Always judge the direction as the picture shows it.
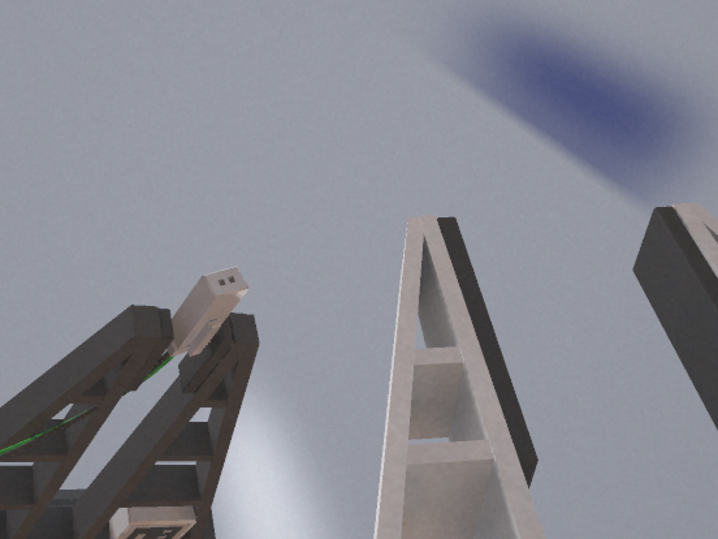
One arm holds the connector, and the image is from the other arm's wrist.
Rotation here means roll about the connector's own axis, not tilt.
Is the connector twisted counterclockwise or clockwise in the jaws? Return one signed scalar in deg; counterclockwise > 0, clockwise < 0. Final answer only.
22
